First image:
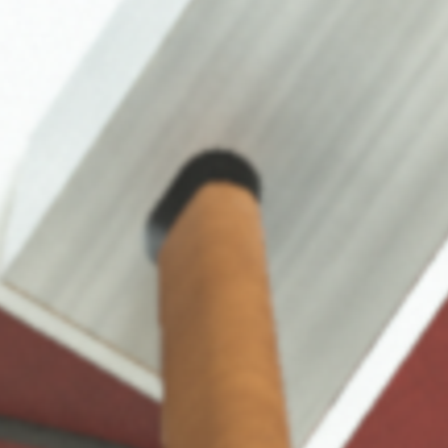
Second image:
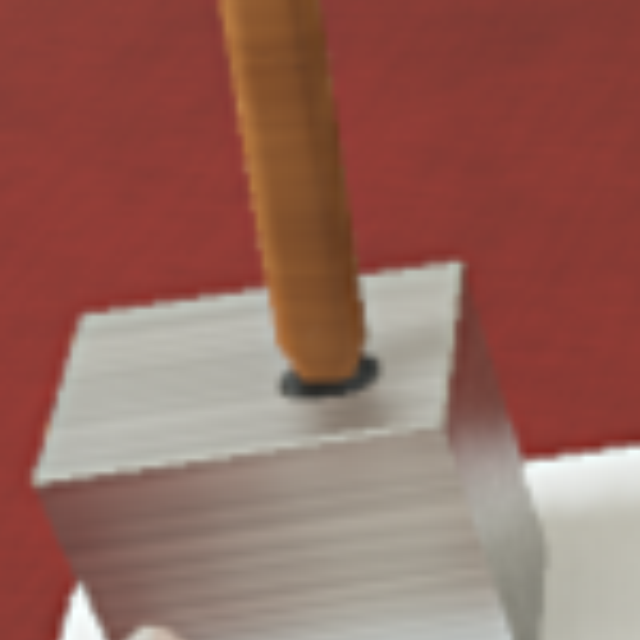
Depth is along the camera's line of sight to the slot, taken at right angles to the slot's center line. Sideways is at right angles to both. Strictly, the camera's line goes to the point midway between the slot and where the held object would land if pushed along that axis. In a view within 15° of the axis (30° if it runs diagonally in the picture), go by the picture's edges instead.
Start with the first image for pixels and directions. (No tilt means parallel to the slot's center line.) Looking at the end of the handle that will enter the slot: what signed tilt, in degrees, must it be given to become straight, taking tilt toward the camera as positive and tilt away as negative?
-9°
